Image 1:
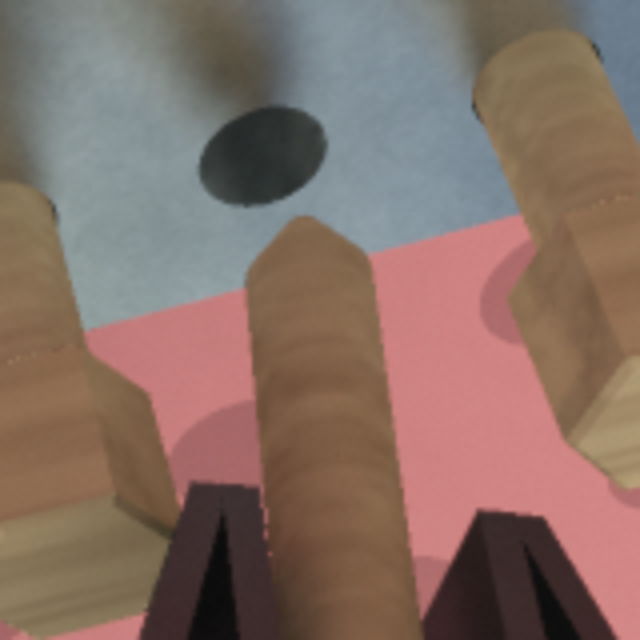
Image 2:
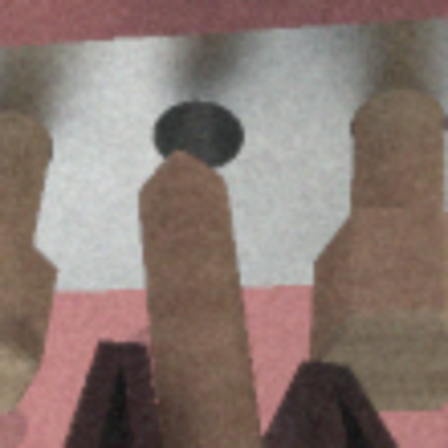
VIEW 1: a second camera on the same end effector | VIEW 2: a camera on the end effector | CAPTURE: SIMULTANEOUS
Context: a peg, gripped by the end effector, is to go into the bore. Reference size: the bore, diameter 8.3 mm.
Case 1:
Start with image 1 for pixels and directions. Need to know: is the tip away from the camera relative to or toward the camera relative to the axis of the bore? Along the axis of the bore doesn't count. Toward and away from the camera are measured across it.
away
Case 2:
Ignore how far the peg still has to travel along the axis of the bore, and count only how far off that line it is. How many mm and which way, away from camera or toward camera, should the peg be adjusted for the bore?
2 mm toward the camera.
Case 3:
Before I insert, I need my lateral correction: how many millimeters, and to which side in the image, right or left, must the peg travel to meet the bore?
1 mm, left
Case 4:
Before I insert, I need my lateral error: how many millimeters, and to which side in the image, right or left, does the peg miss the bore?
1 mm, right
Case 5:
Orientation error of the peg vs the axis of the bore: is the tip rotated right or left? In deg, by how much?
8.6° right
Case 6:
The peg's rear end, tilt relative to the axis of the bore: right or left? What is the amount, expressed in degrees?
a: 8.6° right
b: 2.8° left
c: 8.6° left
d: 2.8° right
c
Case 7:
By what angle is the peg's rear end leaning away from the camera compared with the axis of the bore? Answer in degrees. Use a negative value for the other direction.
-3.9
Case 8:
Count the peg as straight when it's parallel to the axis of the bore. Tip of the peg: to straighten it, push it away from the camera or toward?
Toward
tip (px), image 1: (302, 227)
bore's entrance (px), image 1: (262, 157)
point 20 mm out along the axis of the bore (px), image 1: (341, 391)
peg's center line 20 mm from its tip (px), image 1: (330, 470)
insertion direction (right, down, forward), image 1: [-0.16, -0.81, 0.57]
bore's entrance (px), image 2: (198, 136)
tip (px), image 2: (178, 159)
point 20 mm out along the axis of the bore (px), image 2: (180, 296)
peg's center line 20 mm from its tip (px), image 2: (198, 331)
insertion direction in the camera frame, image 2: [0.17, -0.79, 0.59]
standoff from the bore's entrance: 5 mm
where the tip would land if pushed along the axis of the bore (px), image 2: (183, 122)
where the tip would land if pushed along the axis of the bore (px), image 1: (284, 172)
